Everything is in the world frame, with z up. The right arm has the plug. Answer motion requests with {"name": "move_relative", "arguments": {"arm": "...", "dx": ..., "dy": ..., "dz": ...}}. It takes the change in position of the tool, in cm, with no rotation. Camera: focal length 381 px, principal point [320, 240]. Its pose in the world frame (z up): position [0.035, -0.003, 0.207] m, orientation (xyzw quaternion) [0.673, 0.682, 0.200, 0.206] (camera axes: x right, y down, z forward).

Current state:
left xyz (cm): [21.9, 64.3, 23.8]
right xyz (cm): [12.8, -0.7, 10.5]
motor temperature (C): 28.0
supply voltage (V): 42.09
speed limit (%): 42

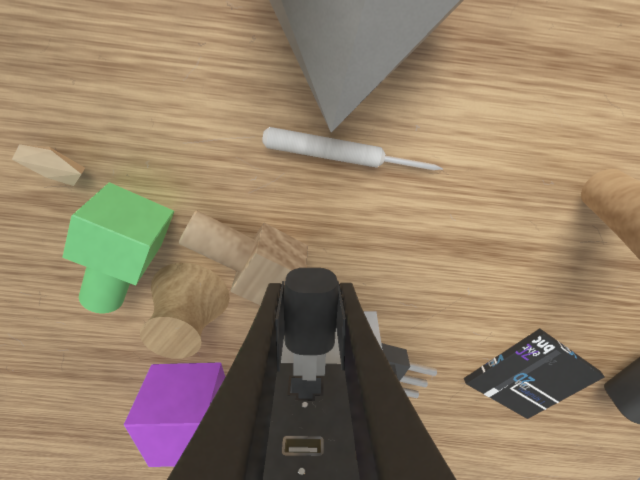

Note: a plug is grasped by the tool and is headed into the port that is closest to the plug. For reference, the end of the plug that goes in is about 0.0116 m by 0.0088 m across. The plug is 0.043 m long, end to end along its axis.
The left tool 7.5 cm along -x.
{"name": "move_relative", "arguments": {"arm": "left", "dx": -7.5, "dy": 0.0, "dz": 0.0}}
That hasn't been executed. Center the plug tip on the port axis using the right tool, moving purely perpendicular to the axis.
{"name": "move_relative", "arguments": {"arm": "right", "dx": 0.0, "dy": -0.1, "dz": 0.0}}
